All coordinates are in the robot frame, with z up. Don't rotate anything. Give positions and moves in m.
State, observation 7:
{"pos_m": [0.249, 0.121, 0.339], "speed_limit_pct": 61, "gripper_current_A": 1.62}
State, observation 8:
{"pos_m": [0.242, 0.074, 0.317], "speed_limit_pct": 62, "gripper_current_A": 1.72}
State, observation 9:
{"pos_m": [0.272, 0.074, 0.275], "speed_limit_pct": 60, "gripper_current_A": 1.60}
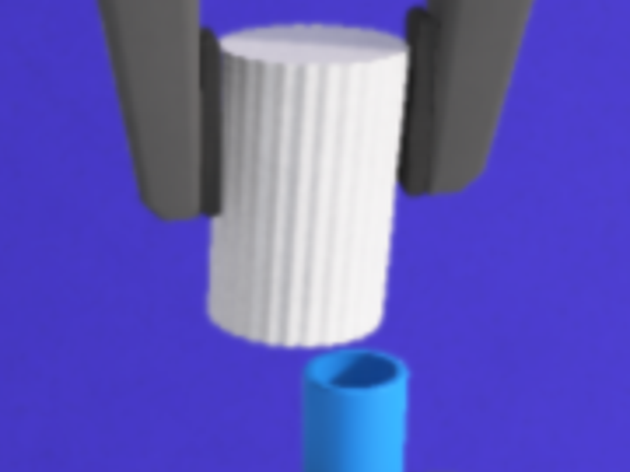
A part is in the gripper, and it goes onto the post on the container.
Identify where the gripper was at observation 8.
[0.242, 0.074, 0.317]
